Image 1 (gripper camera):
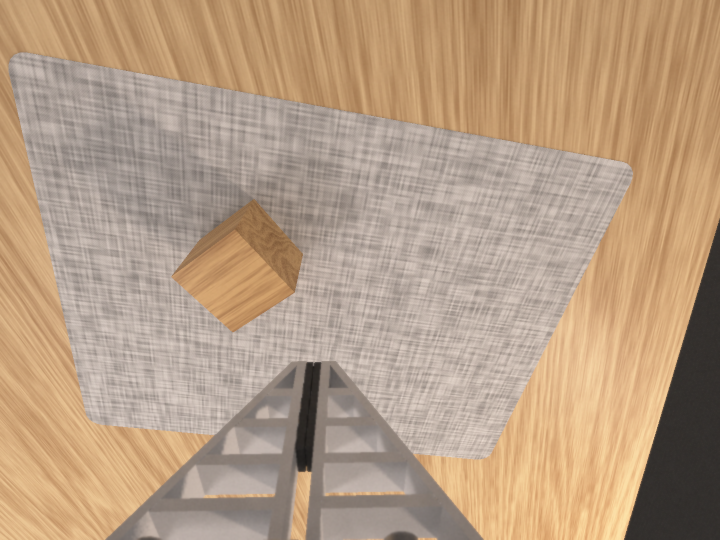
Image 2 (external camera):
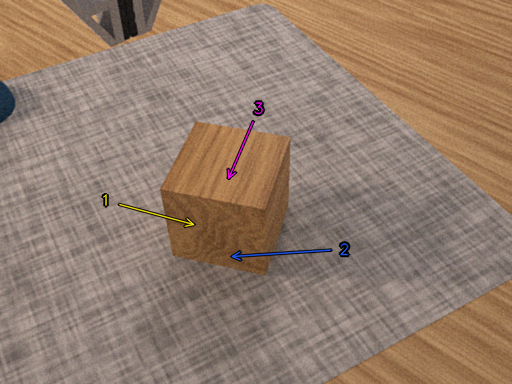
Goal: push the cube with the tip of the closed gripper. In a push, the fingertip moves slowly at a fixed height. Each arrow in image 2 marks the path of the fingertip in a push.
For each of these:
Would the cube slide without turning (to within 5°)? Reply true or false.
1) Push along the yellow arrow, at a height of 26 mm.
false
